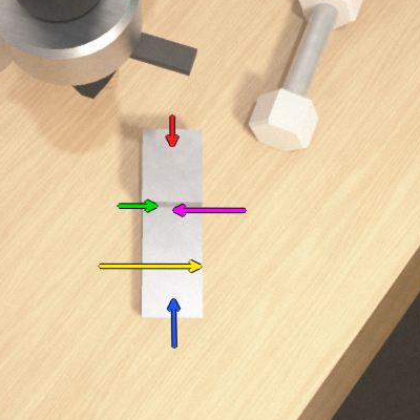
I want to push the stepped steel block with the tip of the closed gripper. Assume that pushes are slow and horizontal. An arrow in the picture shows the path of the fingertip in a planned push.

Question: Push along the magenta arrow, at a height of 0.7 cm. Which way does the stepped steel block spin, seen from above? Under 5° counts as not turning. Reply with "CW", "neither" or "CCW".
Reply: neither

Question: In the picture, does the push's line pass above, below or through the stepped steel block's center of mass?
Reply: Through it

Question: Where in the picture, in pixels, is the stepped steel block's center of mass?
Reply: (172, 208)

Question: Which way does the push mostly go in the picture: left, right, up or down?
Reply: left
